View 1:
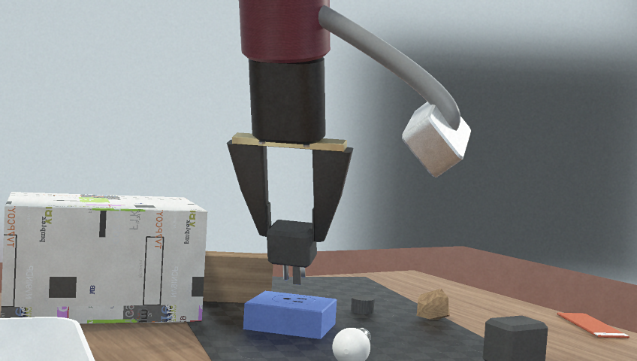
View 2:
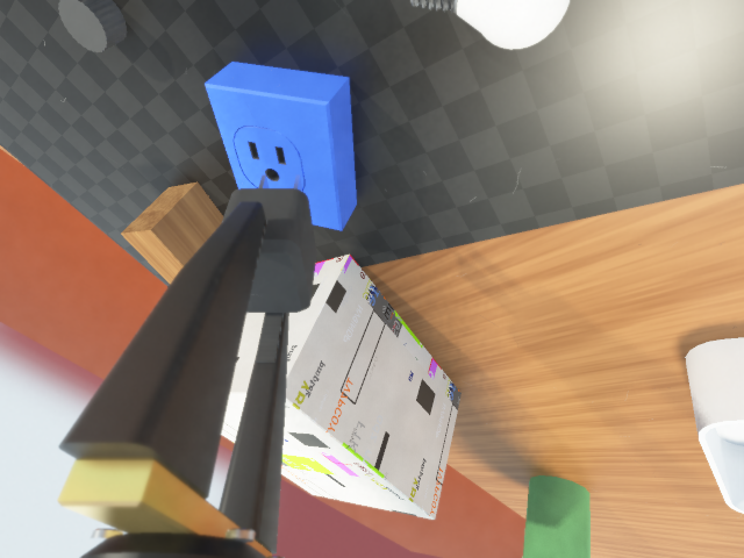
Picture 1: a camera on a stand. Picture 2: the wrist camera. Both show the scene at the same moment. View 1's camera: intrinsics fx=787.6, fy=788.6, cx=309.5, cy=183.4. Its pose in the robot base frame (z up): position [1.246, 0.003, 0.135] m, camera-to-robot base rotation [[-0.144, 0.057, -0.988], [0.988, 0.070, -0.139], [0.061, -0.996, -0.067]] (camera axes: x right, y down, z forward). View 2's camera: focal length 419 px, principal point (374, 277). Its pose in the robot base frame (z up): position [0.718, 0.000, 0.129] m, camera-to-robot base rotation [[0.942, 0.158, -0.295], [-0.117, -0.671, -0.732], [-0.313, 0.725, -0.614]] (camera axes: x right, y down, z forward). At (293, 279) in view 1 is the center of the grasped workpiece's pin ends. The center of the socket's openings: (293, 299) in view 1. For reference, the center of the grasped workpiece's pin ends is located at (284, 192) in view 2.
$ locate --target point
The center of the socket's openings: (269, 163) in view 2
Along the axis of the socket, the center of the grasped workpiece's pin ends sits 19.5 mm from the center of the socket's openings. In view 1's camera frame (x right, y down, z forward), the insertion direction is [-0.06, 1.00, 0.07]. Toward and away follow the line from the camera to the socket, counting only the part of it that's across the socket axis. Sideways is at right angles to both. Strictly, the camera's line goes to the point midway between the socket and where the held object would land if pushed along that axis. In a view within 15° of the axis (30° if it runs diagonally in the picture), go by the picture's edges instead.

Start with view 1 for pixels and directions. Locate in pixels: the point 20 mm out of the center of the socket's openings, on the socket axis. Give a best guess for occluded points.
(295, 275)

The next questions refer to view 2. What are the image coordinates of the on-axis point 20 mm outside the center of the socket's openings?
(246, 191)

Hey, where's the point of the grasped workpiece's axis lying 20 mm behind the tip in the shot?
(277, 227)

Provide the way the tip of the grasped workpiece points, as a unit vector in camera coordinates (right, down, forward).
[0.00, -0.76, 0.65]

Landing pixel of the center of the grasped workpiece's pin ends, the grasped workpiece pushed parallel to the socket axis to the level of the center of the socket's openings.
(305, 164)

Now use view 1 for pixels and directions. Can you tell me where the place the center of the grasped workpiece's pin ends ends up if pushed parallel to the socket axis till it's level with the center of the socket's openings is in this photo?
(291, 304)

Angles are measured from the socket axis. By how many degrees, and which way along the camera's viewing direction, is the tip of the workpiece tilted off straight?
18° away from the camera

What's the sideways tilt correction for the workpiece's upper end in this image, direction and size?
Right, 5°

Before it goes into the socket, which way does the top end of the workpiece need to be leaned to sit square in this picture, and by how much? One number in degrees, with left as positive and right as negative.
-5°

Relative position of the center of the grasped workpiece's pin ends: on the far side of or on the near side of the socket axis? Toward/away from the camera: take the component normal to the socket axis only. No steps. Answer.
Near side

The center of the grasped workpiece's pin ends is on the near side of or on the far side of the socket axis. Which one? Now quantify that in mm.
18 mm to the near side

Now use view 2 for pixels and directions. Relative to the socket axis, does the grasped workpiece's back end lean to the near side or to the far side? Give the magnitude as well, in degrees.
12° to the near side

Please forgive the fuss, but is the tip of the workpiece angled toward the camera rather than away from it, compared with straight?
No
